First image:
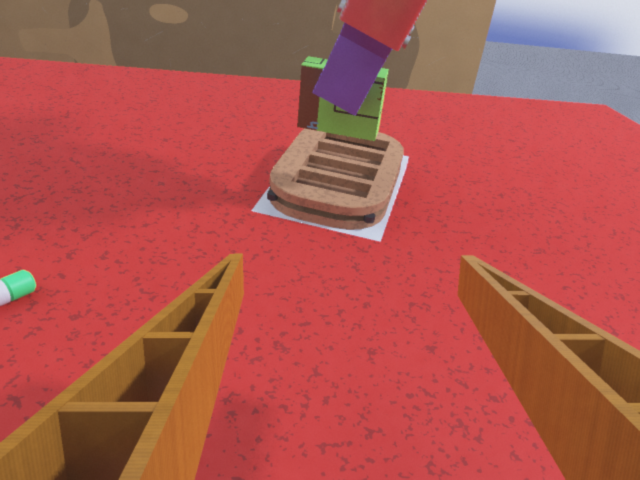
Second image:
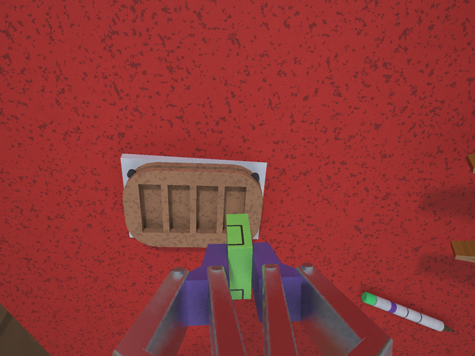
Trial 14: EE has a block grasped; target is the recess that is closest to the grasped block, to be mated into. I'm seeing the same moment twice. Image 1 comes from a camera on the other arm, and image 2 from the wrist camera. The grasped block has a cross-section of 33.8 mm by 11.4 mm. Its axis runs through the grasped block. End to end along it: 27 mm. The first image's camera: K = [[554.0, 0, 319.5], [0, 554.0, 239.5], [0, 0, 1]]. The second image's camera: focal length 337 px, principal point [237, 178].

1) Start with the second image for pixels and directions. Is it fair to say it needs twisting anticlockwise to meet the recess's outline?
No
